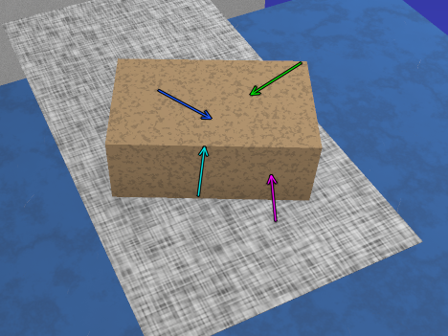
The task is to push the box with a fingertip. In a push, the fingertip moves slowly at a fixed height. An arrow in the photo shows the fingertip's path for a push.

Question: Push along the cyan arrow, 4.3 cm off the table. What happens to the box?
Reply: It slides along with almost no turn.
